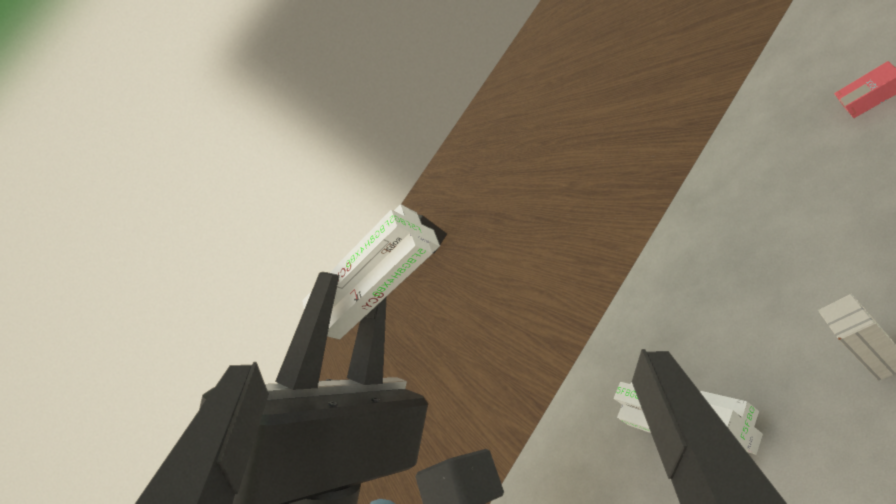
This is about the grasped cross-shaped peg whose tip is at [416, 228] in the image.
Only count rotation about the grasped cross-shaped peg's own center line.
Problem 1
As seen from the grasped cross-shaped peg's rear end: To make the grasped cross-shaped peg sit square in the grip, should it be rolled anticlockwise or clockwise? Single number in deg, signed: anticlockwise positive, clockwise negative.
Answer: -12
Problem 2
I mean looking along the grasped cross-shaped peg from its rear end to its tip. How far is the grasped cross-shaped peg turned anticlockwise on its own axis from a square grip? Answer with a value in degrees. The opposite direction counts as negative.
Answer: 12
